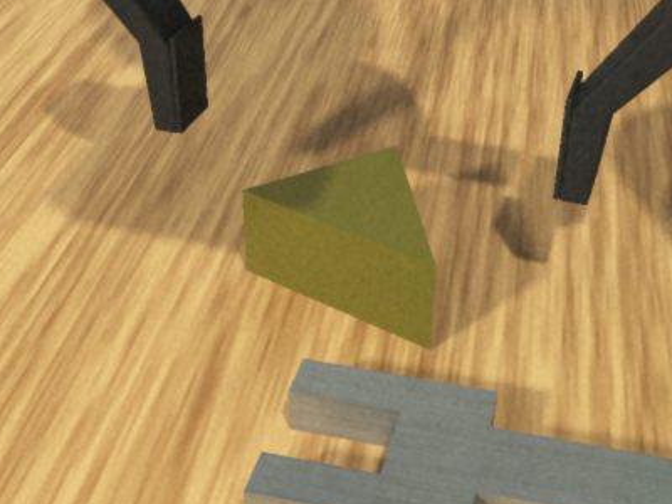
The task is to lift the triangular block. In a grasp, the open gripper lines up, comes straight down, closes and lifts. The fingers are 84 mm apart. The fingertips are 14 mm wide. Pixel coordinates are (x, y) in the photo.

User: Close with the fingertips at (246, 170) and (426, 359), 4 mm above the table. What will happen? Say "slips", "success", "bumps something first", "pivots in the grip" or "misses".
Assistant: success
